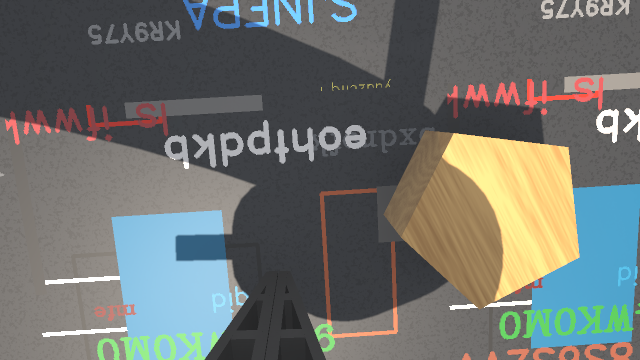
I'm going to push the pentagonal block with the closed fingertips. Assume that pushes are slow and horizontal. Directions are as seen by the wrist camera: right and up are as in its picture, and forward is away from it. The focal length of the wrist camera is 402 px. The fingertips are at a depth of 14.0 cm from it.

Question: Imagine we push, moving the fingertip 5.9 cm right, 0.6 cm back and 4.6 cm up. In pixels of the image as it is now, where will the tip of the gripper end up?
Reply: (455, 151)

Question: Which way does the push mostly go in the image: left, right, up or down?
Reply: right

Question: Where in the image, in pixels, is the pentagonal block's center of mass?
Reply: (476, 207)

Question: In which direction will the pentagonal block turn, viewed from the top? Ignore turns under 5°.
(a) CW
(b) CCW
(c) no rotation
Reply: a

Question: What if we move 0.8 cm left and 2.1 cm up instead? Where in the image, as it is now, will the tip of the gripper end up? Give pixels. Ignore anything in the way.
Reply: (255, 226)

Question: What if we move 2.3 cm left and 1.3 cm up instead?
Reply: (213, 249)
